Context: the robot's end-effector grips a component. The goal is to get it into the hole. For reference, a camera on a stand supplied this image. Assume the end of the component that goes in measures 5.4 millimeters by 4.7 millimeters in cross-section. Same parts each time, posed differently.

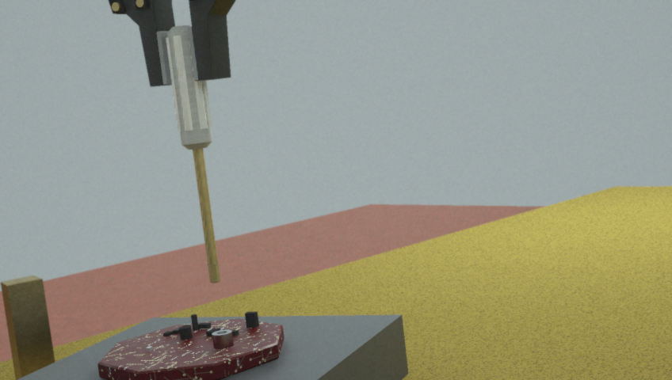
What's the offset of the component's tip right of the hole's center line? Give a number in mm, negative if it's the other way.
0.0
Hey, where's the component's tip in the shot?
(215,282)
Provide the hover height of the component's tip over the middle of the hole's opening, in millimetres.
27.2 mm

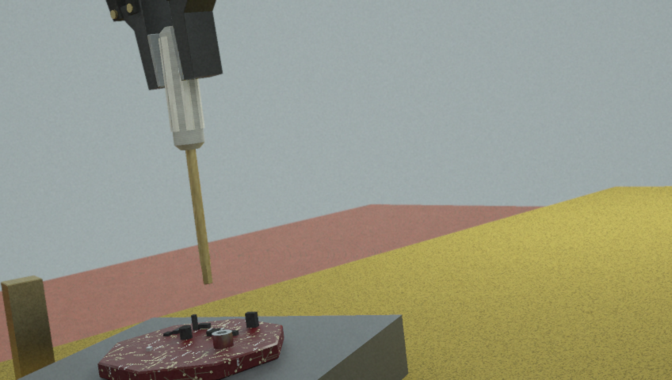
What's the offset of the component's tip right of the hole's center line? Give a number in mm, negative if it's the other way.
-3.8
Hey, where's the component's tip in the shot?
(208,283)
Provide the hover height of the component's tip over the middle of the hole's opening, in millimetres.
27.4 mm

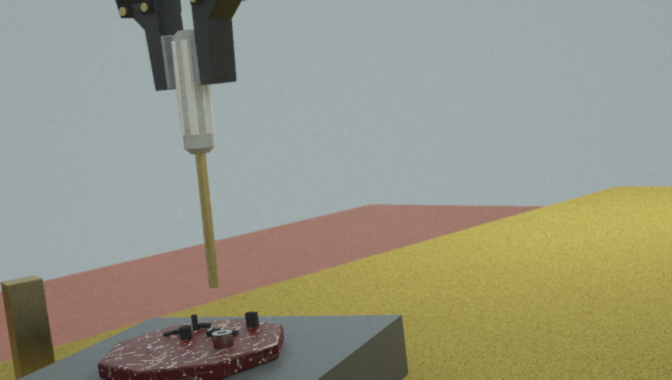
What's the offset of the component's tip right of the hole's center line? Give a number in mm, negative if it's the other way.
-0.8
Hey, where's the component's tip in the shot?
(214,287)
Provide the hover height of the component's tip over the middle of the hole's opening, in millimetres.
24.8 mm

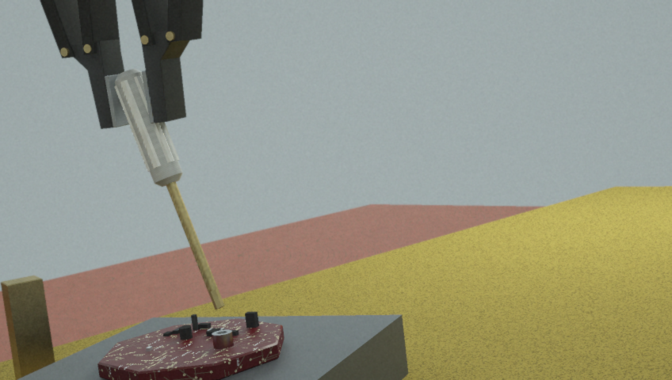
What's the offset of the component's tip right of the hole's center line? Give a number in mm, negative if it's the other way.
0.7
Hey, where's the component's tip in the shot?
(220,307)
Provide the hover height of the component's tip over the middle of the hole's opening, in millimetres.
13.0 mm

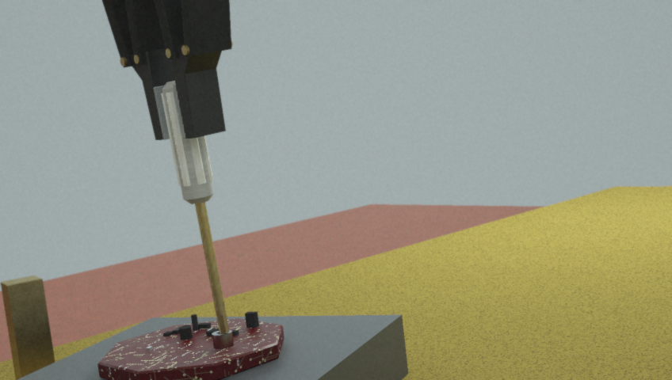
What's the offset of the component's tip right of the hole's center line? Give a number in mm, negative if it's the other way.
1.4
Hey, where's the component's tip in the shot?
(224,332)
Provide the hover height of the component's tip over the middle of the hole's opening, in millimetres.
0.3 mm

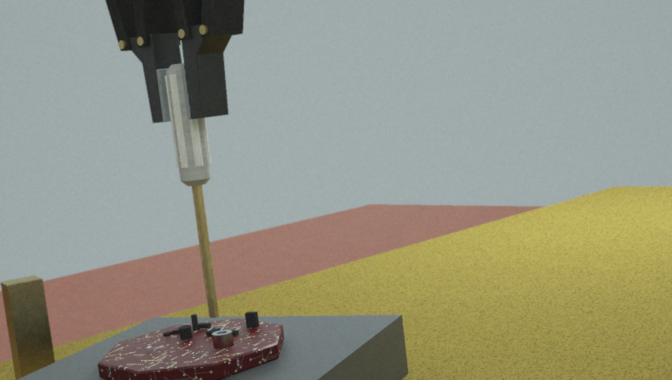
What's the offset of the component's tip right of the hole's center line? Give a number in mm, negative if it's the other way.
-3.0
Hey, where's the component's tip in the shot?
(214,316)
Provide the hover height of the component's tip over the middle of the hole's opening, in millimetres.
8.5 mm

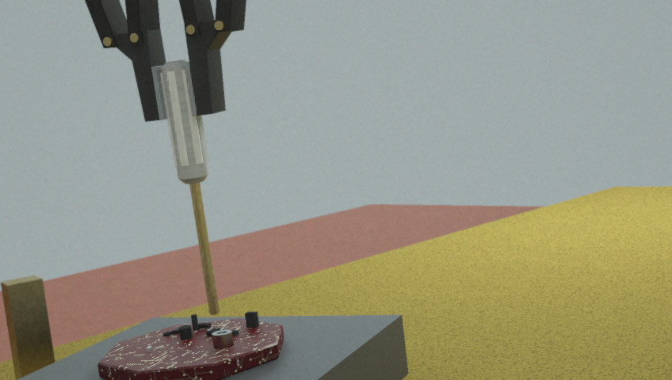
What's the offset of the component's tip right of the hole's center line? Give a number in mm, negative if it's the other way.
-2.5
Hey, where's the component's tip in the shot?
(214,313)
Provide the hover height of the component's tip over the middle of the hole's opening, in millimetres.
10.2 mm
